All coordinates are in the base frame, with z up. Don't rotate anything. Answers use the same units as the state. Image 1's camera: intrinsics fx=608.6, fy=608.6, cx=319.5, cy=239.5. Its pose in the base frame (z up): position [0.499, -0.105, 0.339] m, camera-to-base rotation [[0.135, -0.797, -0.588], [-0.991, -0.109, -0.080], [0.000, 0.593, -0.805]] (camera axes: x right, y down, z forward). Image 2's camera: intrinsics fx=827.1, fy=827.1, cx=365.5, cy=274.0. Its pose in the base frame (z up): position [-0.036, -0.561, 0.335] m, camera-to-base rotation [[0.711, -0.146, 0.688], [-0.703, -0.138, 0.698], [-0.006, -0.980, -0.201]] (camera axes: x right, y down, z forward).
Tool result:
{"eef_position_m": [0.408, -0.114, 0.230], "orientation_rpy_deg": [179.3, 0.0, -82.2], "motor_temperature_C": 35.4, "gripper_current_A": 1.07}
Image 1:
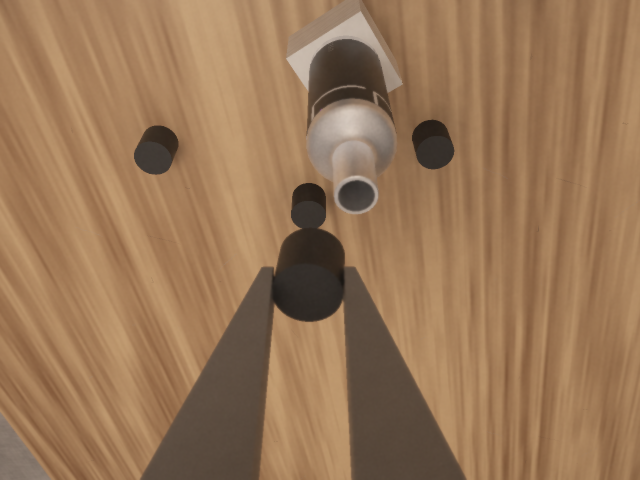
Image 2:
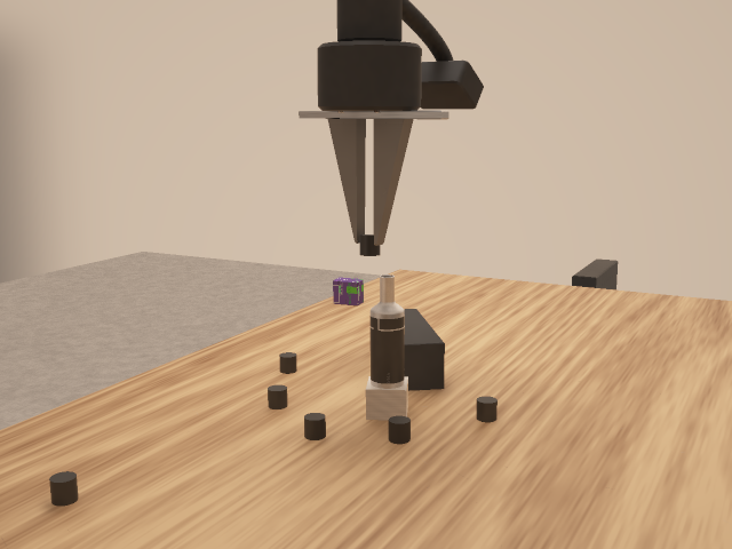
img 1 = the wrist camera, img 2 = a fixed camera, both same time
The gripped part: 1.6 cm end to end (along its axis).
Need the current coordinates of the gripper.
[0.408, -0.114, 0.230]
